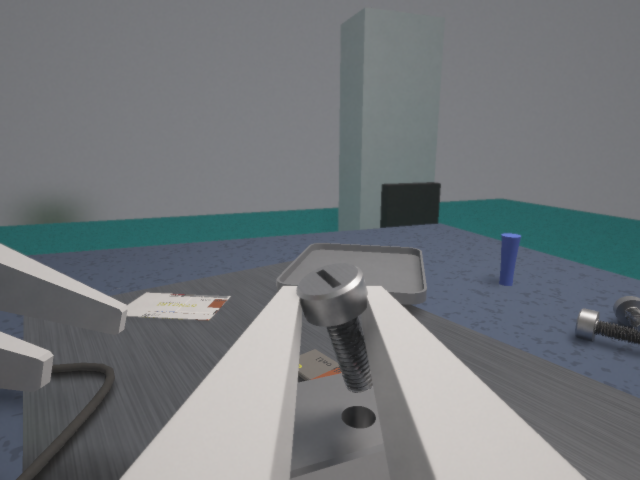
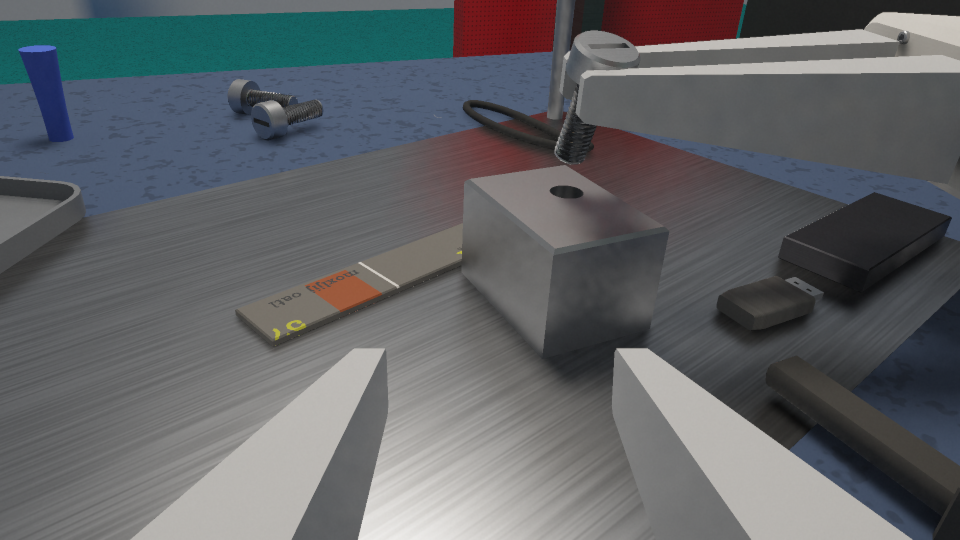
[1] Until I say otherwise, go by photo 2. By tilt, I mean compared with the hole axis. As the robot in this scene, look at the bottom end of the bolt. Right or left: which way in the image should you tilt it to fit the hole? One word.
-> right

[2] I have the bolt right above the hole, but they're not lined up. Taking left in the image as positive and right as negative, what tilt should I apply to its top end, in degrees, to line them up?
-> 12°

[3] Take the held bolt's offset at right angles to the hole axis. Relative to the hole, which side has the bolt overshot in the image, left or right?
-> Left

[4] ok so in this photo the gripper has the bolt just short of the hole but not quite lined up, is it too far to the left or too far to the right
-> too far to the left

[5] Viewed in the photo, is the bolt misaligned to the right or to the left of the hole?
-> Left

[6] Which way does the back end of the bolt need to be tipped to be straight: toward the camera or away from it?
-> The back end needs to be tipped away from the camera.

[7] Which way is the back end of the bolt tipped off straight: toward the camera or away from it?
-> The back end is tipped toward the camera.
